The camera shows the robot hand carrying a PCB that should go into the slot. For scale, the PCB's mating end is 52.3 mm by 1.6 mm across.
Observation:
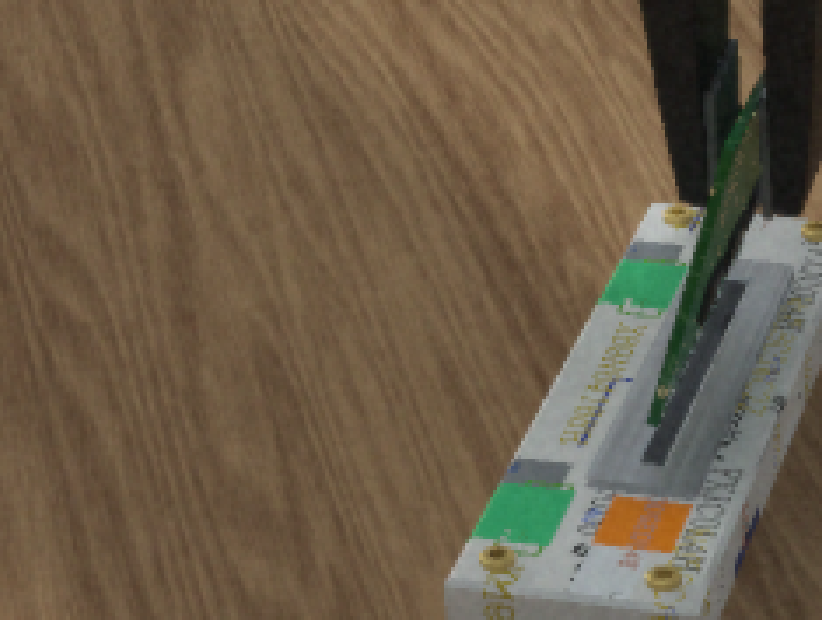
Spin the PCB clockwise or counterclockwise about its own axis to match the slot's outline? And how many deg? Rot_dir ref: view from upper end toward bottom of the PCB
0°

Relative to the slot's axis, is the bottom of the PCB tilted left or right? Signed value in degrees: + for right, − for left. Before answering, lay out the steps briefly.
Bottom at [696, 332]
30 mm back along its center line: [748, 146]
If it were straight, that would be at [692, 132]
The difference has a component of 55.7 px right
At about 7.54 px/mm, that's 55.7 / 7.54 = 7.4 mm
Its upper end leans asin(7.4 / 30) = 14° that way, so its bottom points left
So: -14

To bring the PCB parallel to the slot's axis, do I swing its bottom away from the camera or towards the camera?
Towards

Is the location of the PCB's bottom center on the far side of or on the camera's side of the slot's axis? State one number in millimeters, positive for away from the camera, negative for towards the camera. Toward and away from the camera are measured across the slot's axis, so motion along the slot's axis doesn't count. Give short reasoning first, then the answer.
Bottom at [696, 332], slot at [696, 364]
Gap along the axis ≈ 5.0 mm
Pushed straight in, it lands at [696, 364]
Its miss has a component of 0.1 px away from the camera
Scale that way ≈ 3.51 px/mm
Offset = 0.1 / 3.51 = 0.0 mm
So: 0.0
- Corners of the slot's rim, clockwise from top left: [726, 275], [748, 278], [662, 463], [638, 460]
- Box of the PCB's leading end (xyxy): [646, 247, 740, 426]
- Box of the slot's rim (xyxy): [638, 275, 748, 463]
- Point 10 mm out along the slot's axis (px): [695, 301]
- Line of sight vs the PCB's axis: 59°
